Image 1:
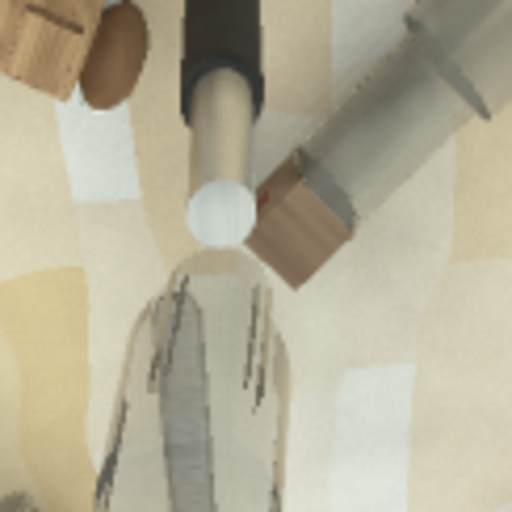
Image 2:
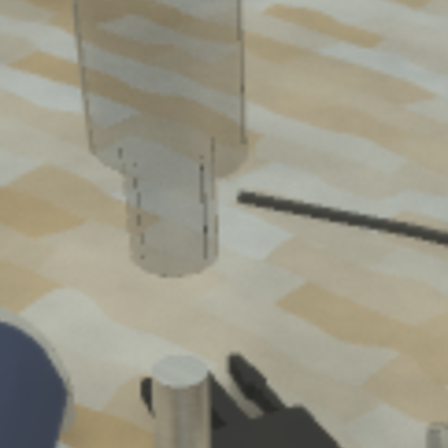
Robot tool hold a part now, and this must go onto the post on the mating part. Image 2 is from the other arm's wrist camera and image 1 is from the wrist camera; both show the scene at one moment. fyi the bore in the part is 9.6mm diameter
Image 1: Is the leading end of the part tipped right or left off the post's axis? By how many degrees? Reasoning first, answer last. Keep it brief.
Leading end at [218, 298]
30 mm back along its center line: [197, 449]
If it were straight, that would be at [217, 447]
The difference has a component of 20.3 px left
At about 9.5 px/mm, that's 20.3 / 9.5 = 2.1 mm
Its rear end leans asin(2.1 / 30) = 4° that way, so its leading end points right
Final answer: 4 degrees right
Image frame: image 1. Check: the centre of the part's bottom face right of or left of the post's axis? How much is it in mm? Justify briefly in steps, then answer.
Leading end at [218, 298], post at [221, 214]
Gap along the axis ≈ 20.9 mm
Pushed straight on, it lands at [218, 214]
Its miss has a component of 2.6 px left
Scale that way ≈ 7.79 px/mm
Offset = 2.6 / 7.79 = 0.3 mm
Final answer: 0.3 mm left
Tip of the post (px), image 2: [179, 370]
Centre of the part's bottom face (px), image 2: [175, 253]
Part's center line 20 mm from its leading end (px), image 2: [165, 130]
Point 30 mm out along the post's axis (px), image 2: [176, 197]
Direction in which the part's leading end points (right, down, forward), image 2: [0.01, 0.76, 0.65]
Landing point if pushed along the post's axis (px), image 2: [177, 371]
